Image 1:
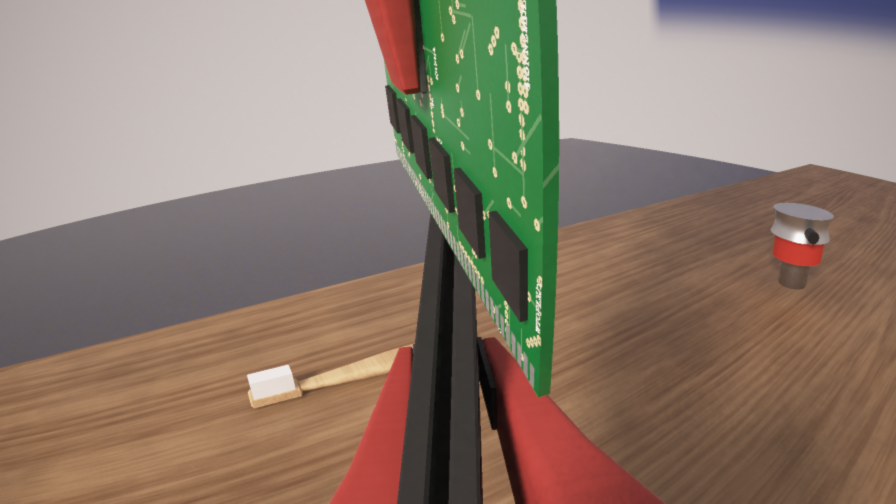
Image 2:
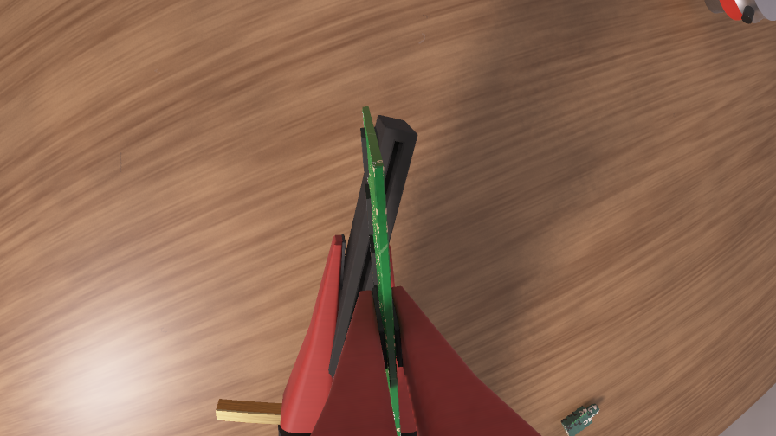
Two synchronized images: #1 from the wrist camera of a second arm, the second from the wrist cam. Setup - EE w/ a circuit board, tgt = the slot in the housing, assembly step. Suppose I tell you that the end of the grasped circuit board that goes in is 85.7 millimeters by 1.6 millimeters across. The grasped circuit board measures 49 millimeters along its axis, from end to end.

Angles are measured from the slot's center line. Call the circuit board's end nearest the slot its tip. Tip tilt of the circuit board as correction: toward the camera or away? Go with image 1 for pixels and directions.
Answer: As correction, the tip should be tilted 4° toward the camera.
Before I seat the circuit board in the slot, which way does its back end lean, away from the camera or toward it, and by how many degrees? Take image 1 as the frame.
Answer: Toward the camera, by 4 degrees.
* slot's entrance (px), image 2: (365, 275)
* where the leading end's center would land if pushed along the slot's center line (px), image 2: (374, 243)
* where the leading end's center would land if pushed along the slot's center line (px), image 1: (449, 266)
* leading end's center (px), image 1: (446, 231)
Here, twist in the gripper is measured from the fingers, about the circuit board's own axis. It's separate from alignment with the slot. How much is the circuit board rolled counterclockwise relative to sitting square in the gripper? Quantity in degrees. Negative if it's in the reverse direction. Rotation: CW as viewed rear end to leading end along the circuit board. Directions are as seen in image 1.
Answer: -1
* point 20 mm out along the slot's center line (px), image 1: (436, 193)
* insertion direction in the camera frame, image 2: [-0.11, -0.37, 0.92]
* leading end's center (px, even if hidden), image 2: (376, 254)
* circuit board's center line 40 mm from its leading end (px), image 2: (389, 347)
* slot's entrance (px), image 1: (446, 300)
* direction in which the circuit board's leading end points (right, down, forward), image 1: [0.09, 0.84, 0.54]
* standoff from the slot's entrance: 7.6 mm
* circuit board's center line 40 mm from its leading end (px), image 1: (422, 11)
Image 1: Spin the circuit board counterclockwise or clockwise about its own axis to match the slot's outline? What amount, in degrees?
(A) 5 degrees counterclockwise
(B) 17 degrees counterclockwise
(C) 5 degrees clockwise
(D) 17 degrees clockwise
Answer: D
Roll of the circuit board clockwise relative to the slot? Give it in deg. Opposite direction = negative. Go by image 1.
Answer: -17
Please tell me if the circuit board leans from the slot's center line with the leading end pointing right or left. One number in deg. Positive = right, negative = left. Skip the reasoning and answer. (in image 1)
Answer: 1
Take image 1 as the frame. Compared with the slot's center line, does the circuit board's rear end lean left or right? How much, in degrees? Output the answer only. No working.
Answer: left, 1 degree
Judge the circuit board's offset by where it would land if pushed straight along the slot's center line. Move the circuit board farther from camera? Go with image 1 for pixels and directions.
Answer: No
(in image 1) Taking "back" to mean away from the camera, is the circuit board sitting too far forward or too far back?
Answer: too far back
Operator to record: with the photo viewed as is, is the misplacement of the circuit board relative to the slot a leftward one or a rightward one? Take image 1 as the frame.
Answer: Rightward
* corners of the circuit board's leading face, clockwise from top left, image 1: (398, 157), (404, 156), (543, 383), (531, 387)
